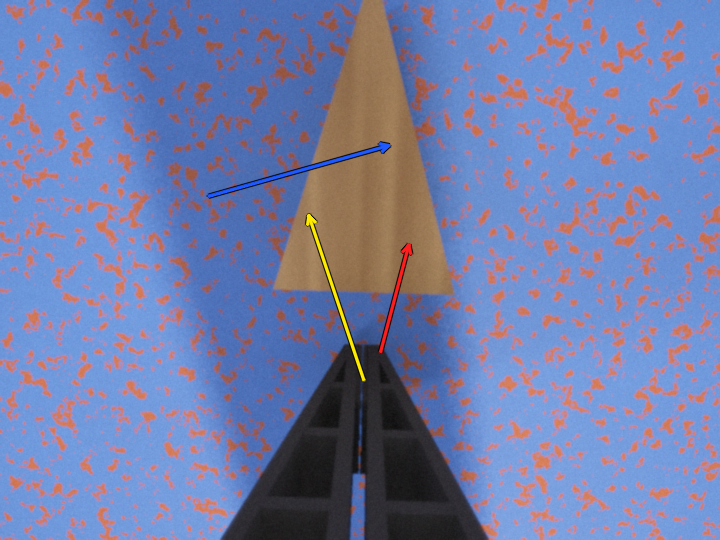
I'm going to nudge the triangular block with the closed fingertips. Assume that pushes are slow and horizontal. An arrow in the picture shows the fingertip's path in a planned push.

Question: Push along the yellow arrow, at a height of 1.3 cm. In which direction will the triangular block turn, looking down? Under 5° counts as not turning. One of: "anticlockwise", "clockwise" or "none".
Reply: clockwise

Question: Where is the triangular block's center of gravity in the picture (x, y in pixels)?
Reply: [367, 183]
